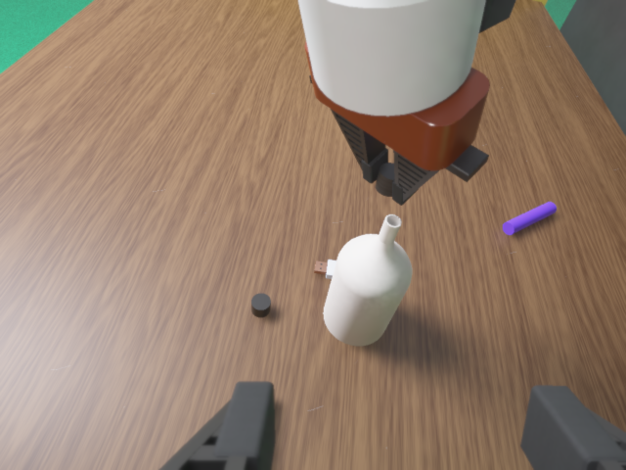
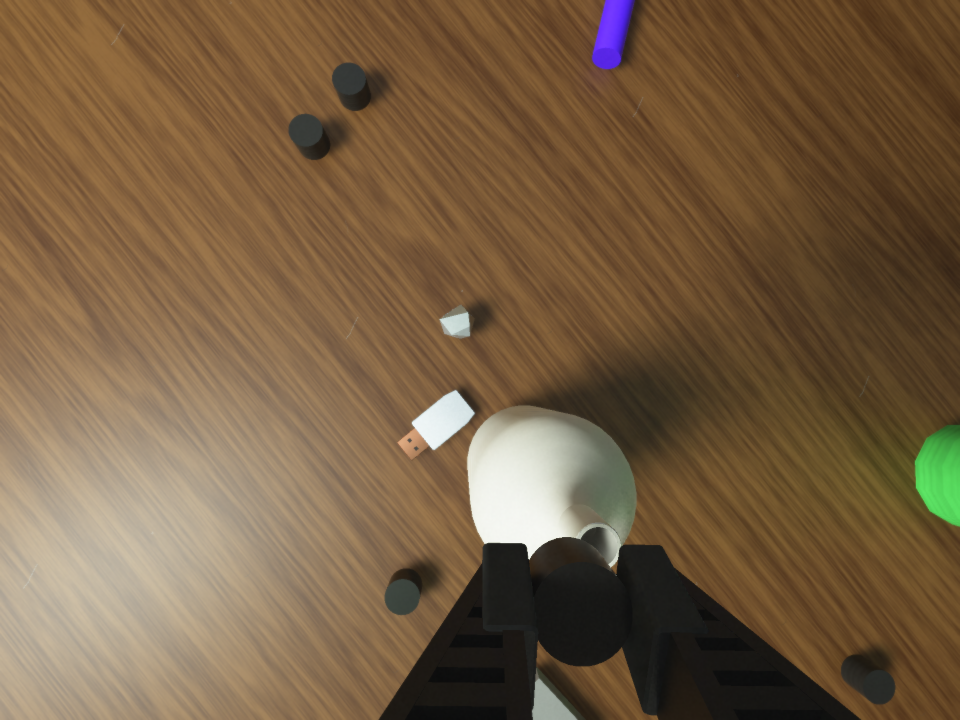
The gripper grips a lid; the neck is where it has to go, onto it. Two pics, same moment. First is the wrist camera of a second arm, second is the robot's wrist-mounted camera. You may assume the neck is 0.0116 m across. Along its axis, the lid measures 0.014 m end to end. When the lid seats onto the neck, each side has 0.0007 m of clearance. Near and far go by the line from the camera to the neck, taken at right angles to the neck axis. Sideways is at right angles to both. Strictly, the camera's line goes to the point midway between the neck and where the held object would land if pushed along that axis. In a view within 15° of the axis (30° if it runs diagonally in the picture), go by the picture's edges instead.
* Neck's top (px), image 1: (393, 220)
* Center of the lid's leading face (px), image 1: (387, 188)
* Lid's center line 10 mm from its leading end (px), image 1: (391, 176)
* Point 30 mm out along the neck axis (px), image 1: (406, 188)
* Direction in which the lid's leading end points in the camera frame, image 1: [-0.12, 0.67, 0.73]
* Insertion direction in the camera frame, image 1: [-0.14, 0.64, 0.76]
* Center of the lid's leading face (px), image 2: (566, 580)
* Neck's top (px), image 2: (598, 547)
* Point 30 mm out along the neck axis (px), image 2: (647, 603)
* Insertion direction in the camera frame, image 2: [-0.05, 0.05, 1.00]
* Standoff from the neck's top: 20.5 mm
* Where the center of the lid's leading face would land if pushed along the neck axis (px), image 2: (547, 546)
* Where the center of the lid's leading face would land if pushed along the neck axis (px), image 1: (380, 209)
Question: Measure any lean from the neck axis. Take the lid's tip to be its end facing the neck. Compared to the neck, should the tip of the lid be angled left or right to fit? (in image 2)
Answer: Left.
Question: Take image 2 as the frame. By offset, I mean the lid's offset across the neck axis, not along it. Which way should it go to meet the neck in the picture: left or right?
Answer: Right
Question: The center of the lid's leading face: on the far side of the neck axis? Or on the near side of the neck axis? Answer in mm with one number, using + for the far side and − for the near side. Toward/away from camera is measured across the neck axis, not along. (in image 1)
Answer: 5.6
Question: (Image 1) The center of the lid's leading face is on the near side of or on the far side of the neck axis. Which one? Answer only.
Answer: Far side
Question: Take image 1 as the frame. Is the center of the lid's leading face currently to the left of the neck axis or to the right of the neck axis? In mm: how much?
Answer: Left, 11.0 mm
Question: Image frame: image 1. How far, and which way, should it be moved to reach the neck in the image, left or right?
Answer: 11.0 mm right
